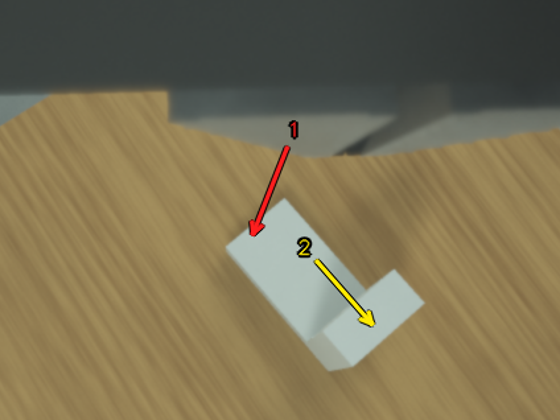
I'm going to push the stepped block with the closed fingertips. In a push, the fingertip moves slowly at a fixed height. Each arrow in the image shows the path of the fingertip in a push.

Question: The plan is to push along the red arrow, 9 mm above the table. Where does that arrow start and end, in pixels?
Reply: From [287, 147] to [253, 233]

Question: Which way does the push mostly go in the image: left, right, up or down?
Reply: down

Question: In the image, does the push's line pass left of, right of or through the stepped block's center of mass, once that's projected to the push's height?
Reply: Left of it

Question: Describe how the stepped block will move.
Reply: It slides, and turns counterclockwise by about 20° (seen from above).
